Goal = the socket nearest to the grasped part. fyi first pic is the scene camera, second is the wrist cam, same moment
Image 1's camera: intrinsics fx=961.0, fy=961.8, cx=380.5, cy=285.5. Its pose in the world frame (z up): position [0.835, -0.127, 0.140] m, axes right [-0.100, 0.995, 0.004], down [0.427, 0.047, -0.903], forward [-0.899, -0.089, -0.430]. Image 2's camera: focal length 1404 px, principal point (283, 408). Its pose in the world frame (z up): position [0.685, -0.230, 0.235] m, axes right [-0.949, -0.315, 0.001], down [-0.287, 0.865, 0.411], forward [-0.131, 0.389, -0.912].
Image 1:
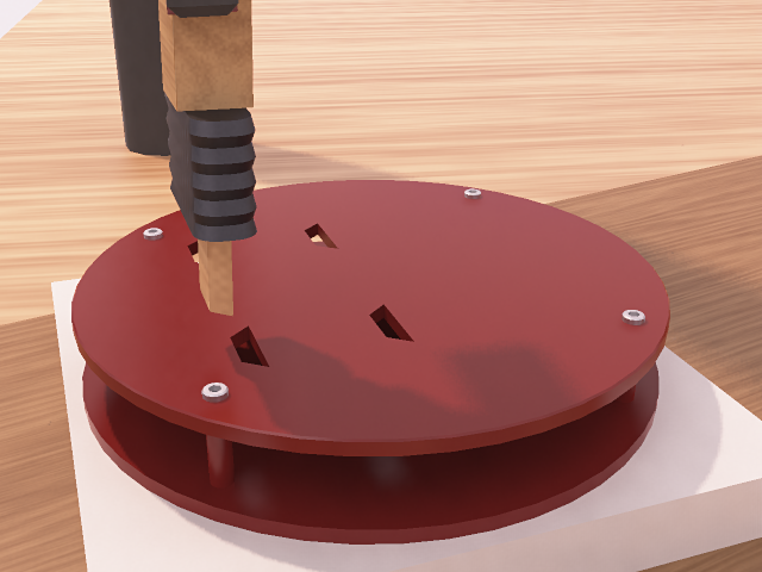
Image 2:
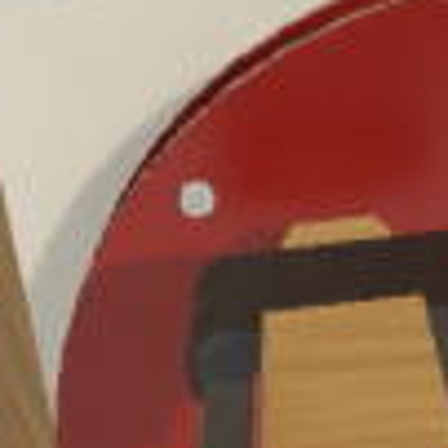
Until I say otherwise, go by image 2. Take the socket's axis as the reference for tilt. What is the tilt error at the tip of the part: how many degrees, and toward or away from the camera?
2° toward the camera

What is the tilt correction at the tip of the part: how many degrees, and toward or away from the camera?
2° away from the camera

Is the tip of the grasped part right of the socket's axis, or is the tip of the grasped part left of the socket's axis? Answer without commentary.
Right

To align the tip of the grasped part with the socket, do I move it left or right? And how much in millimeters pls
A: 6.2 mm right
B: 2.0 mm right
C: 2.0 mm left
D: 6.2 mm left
C

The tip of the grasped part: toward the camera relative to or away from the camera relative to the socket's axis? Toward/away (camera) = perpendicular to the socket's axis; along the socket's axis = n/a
Toward

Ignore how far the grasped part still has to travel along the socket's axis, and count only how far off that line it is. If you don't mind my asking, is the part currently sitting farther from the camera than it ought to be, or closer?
closer

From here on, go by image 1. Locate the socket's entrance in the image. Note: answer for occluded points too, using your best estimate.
(247, 347)

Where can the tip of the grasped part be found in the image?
(214, 299)

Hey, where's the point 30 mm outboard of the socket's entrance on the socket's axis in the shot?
(238, 215)

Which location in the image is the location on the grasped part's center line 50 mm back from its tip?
(205, 57)

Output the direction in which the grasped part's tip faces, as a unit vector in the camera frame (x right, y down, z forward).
[-0.04, 0.91, 0.42]

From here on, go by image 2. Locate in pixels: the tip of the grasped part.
(335, 234)

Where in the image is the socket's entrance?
(322, 250)

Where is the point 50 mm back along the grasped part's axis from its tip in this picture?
(352, 394)

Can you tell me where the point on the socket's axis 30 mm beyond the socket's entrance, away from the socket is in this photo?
(328, 324)

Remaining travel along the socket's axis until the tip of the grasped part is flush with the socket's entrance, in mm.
11.2 mm

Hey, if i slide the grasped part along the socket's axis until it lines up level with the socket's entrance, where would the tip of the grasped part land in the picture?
(332, 210)

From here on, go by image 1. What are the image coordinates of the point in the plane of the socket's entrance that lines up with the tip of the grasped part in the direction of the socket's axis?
(218, 347)
